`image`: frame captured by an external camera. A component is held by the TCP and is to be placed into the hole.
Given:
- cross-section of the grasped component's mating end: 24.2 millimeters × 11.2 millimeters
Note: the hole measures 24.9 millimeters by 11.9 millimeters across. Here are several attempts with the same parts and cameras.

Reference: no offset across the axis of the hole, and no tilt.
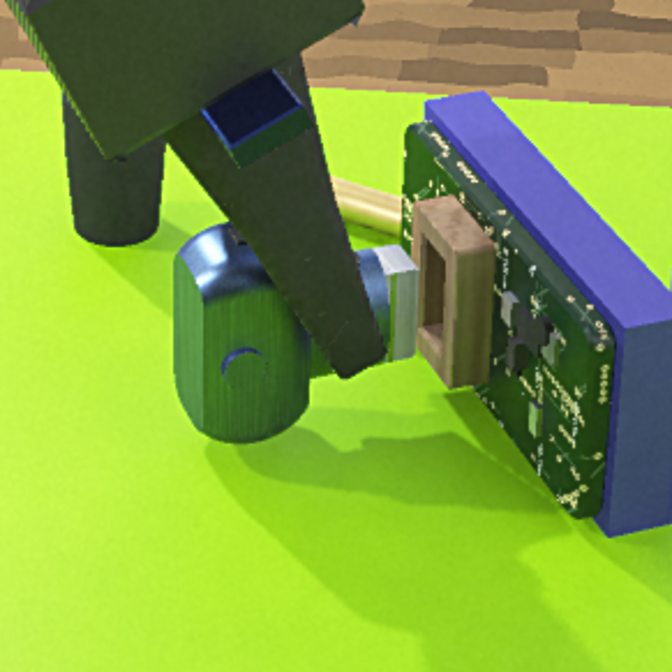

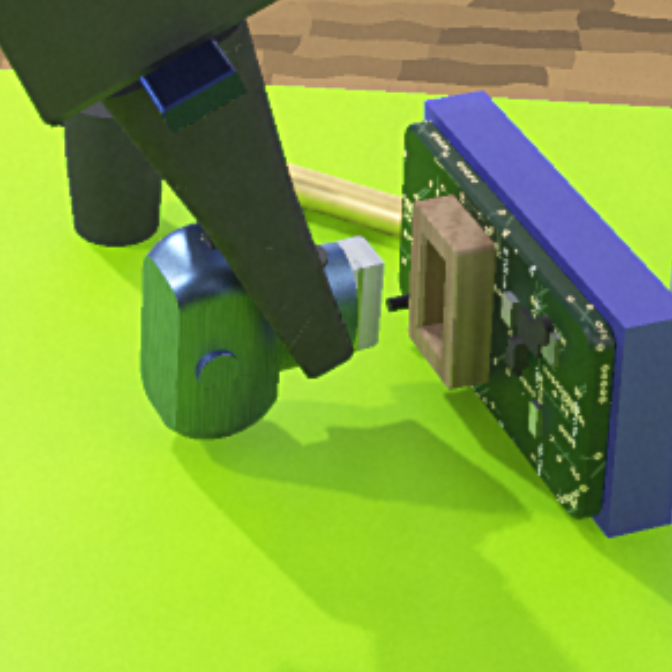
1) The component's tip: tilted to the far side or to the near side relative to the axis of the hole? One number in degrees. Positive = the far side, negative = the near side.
4
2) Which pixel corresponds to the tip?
(371, 290)

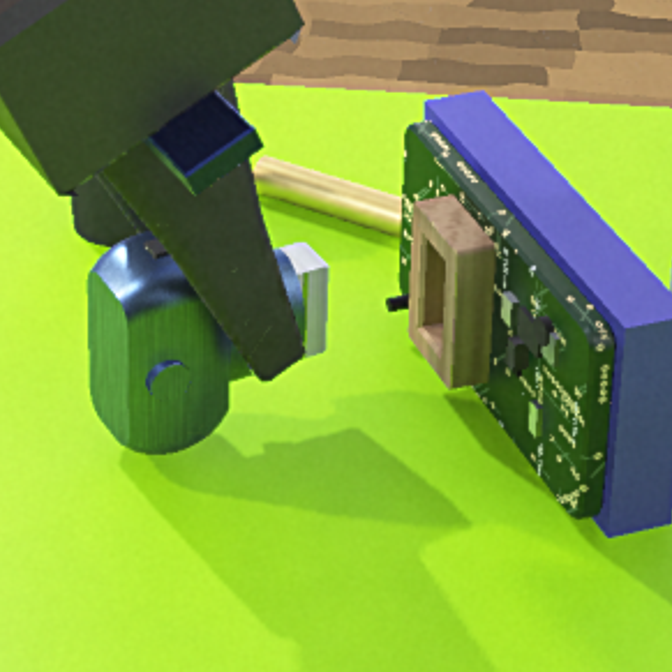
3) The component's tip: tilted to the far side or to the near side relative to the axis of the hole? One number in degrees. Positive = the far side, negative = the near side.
6
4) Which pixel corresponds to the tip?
(316, 296)

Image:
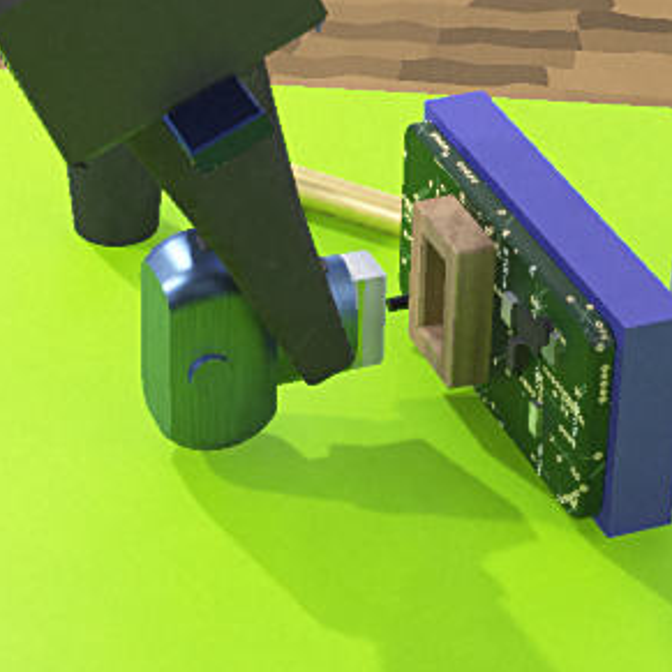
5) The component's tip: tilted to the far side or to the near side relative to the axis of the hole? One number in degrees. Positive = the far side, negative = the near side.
0
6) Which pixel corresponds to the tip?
(376, 306)

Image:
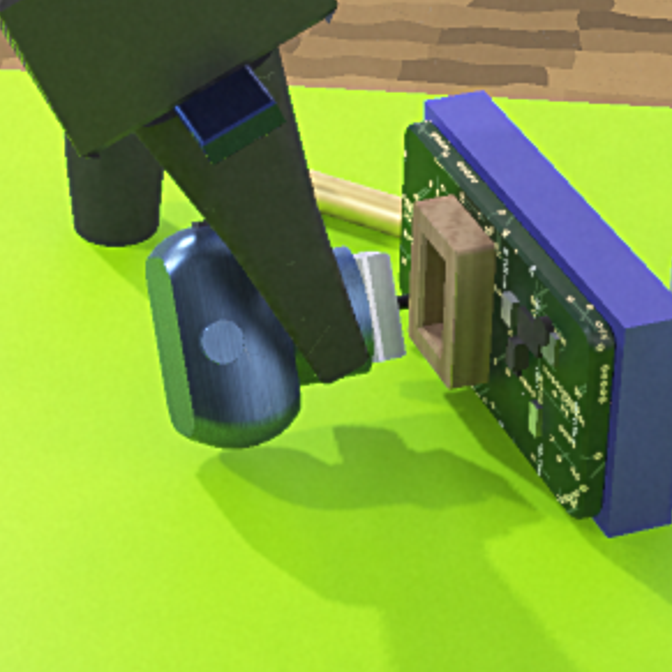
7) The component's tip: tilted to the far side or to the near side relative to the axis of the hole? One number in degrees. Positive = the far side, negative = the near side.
0
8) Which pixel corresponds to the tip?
(389, 303)

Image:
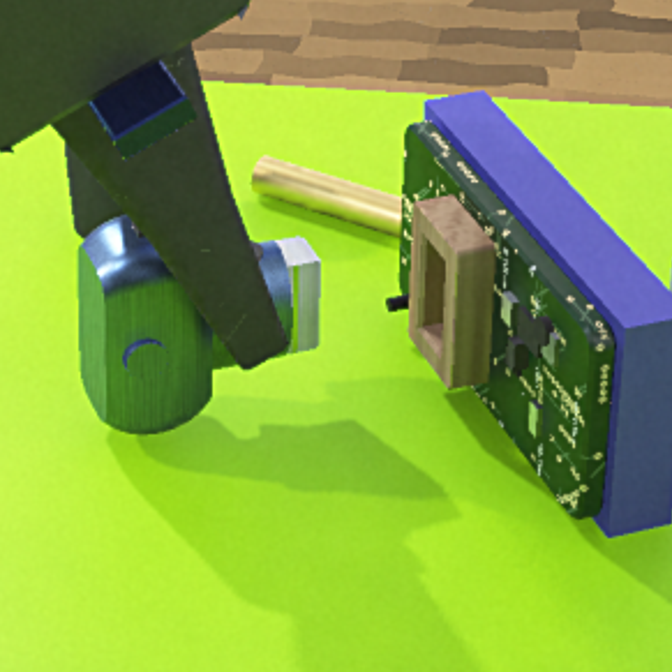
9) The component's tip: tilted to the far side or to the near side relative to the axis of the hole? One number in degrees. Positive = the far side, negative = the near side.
0
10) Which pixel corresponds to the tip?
(311, 292)
